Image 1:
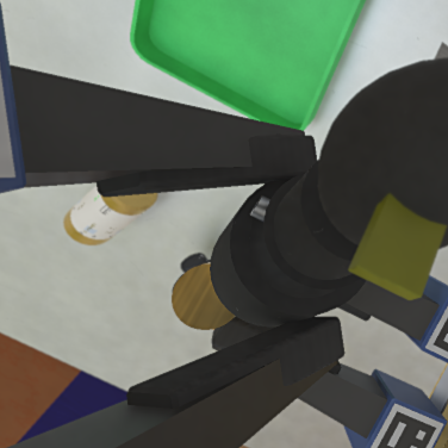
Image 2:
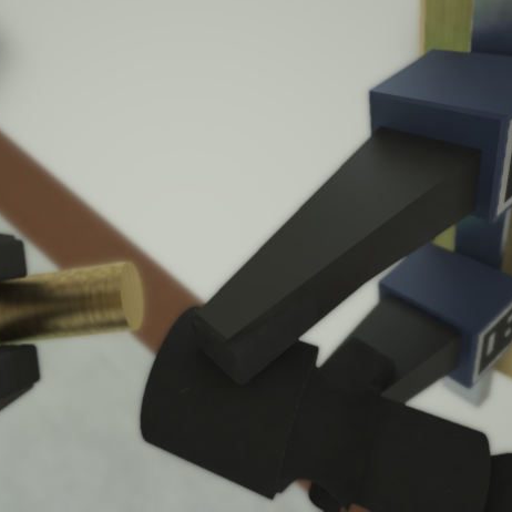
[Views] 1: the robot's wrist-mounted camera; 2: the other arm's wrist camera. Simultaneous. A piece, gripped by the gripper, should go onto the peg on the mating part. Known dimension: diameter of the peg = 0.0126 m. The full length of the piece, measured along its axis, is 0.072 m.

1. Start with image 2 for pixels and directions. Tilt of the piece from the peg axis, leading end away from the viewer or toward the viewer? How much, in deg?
7° away
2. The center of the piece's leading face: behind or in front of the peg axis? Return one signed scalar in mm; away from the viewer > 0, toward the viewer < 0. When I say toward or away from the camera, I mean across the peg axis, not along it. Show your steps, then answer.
Image 2: leading end at (174, 372), peg at (133, 295)
Image 1: leading end at (276, 265), peg at (207, 296)
Let g be the gap along the axis, d the offset away from image 2's camera, and s the offset downward in image 2
s ≈ 13.4 mm
In image 2 it looks 5.1 mm out along the axis: 0.95 g + 0.32 d - 0.03 s = 5.1
In image 1 it looks 0.9 mm across the axis (down is positive): -0.93 d - 0.37 s = 0.9
Solving: g = 7.9 mm, d = -6.3 mm
Final answer: -6.3
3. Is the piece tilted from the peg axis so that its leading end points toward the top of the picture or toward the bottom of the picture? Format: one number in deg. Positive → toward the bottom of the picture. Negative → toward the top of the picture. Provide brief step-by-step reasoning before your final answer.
Leading end at (174, 372)
30 mm back along its center line: (369, 449)
If it were straight, that would be at (372, 354)
The difference has a component of 90.2 px toward the bottom of the picture
At about 7.39 px/mm, that's 90.2 / 7.39 = 12.2 mm
Its tail end leans asin(12.2 / 30) = 24° that way, so its leading end points toward the top of the picture
Final answer: -24
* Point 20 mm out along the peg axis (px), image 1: (173, 315)
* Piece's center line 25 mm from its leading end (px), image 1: (318, 234)
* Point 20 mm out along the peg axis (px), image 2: (243, 281)
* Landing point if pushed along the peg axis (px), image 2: (127, 376)
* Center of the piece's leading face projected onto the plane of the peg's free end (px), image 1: (282, 261)
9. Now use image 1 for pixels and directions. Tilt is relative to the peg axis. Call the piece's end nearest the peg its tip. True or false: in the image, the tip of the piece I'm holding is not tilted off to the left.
False
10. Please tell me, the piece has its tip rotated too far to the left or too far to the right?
Too far to the left.
